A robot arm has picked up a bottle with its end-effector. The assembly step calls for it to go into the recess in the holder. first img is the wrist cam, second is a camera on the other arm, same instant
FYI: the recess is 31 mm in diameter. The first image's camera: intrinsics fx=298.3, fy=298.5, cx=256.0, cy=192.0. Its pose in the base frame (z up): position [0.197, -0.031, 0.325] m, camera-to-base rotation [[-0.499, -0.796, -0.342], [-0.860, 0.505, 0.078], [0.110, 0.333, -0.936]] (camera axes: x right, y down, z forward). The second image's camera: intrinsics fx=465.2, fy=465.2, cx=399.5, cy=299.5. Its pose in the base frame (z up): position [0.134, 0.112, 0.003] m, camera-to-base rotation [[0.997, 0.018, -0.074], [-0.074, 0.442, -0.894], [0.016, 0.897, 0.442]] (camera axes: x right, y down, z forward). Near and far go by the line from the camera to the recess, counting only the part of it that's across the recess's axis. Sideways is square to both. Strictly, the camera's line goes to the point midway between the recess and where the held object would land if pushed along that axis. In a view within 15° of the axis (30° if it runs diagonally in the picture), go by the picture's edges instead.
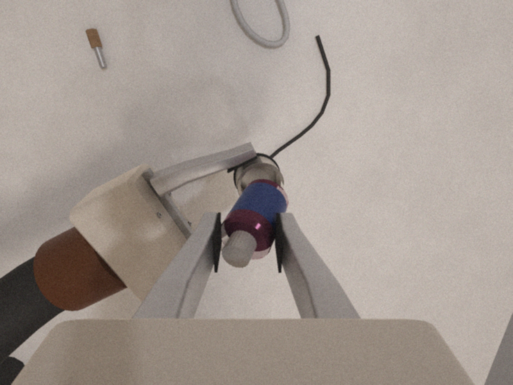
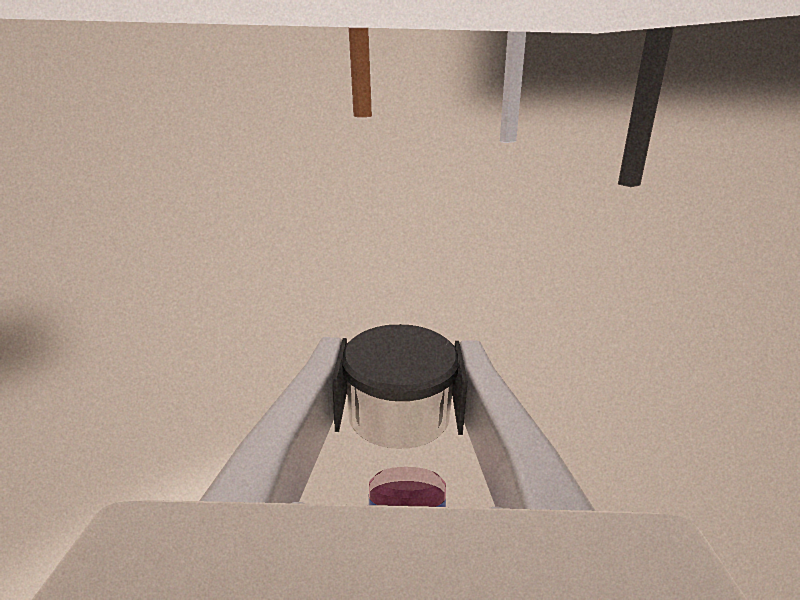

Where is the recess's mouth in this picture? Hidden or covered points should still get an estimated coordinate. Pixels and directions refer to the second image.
(399, 412)
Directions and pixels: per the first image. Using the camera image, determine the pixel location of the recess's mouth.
(261, 185)
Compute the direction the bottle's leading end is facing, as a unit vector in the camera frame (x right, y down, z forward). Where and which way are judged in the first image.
[0.31, -0.52, 0.79]
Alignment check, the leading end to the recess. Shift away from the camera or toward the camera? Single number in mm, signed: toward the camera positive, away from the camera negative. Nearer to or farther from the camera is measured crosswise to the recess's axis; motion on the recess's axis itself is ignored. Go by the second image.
0.8
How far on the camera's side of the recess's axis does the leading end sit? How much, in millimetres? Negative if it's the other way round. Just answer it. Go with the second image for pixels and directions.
-0.8
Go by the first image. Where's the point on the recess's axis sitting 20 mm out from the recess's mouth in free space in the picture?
(265, 195)
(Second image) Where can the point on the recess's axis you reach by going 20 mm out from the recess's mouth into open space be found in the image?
(398, 454)
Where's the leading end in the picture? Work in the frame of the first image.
(266, 197)
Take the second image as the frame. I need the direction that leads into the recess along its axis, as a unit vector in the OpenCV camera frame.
[0.02, -0.89, -0.45]
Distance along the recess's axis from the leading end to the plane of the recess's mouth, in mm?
32.7 mm
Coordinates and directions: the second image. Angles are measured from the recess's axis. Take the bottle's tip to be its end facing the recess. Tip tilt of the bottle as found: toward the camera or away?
As found, the tip is tilted 28° away from the camera.
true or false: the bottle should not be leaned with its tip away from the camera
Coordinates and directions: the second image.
true
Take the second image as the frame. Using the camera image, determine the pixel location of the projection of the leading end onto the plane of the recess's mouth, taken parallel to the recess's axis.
(409, 411)
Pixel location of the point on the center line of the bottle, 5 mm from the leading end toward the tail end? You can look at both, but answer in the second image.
(407, 490)
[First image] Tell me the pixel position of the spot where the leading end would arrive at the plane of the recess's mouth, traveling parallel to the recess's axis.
(259, 181)
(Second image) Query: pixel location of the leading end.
(407, 477)
